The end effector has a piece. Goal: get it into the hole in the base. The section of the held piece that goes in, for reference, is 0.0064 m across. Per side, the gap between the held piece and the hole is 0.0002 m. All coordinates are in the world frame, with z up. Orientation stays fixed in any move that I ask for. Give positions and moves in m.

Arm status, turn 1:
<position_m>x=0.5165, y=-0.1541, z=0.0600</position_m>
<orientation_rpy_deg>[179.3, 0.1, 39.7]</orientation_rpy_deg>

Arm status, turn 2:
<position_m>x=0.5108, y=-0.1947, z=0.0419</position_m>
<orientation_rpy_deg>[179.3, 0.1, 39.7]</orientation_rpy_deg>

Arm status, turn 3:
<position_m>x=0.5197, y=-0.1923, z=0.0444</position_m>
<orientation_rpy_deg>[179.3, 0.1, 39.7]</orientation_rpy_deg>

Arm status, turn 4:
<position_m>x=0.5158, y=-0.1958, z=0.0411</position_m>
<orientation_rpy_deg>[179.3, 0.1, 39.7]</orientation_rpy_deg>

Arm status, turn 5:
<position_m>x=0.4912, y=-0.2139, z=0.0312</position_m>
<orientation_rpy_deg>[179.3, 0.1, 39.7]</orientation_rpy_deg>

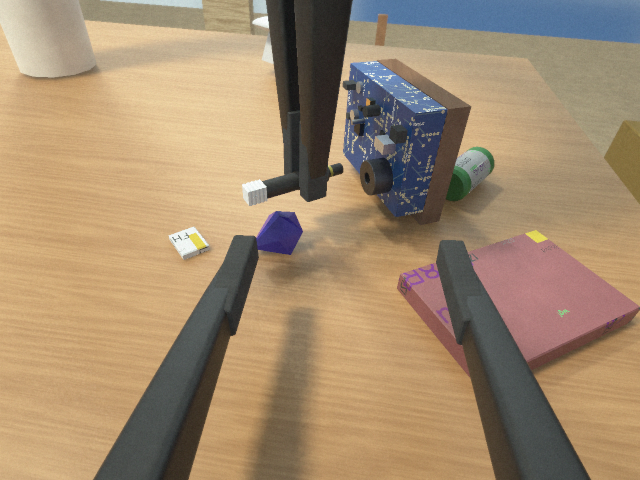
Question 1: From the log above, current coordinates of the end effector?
x=0.4912, y=-0.2139, z=0.0312
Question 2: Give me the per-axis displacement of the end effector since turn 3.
x=-0.0285, y=-0.0216, z=-0.0132
